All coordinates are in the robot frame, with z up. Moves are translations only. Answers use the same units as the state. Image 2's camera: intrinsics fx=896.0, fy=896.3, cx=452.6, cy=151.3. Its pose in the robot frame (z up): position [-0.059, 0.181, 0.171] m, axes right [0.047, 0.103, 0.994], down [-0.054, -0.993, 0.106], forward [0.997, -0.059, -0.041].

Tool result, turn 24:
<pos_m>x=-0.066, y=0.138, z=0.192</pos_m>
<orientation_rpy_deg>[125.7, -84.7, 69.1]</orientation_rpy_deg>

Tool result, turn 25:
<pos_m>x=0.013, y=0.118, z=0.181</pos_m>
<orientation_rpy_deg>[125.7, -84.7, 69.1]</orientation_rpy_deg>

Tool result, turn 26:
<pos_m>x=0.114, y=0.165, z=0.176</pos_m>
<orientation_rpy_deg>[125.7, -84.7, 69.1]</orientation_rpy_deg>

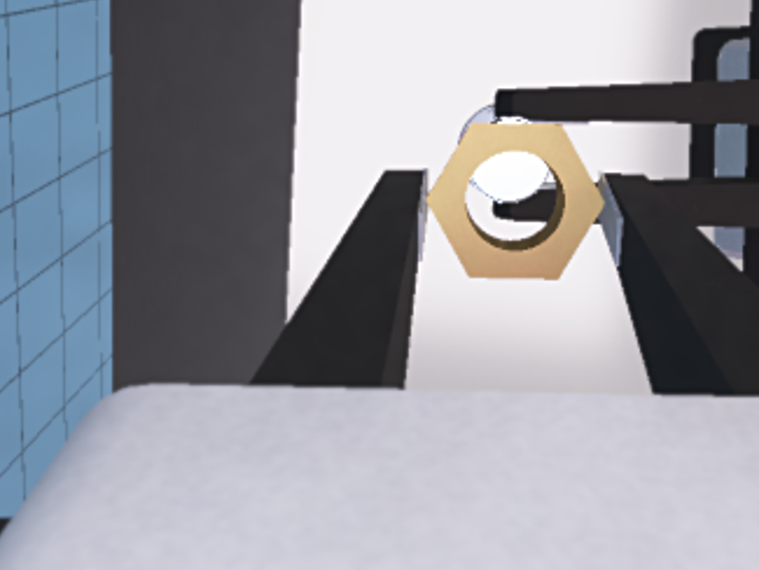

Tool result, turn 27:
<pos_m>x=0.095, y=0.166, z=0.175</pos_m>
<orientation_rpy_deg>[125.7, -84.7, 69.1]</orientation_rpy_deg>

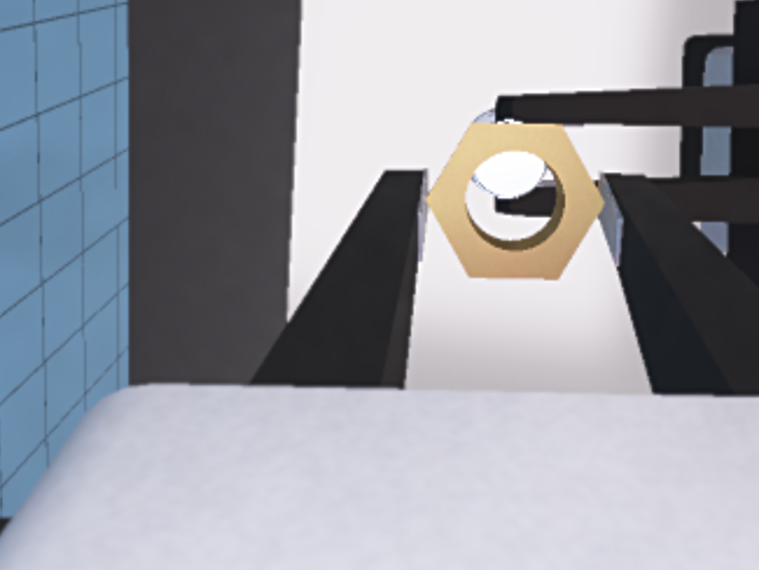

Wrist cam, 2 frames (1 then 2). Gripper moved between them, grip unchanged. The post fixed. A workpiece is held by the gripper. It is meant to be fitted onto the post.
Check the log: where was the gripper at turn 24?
x=-0.066, y=0.138, z=0.192
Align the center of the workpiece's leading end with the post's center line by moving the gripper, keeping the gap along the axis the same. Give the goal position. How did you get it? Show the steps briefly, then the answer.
Now at x=0.095, y=0.166, z=0.175
Move by x=0.000, y=0.005, z=-0.001
x: 0.095 + 0.000 = 0.095
y: 0.166 + 0.005 = 0.171
z: 0.175 - 0.001 = 0.174
So: x=0.095, y=0.171, z=0.174
